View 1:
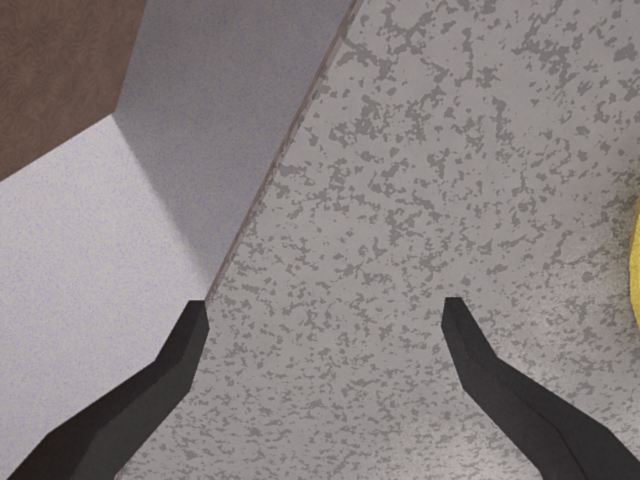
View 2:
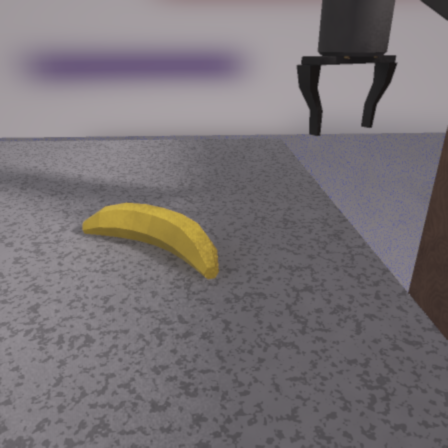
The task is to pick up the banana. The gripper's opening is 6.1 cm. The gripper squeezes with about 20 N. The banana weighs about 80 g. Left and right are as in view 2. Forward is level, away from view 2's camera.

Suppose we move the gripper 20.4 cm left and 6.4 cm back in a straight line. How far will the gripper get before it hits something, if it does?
All the way
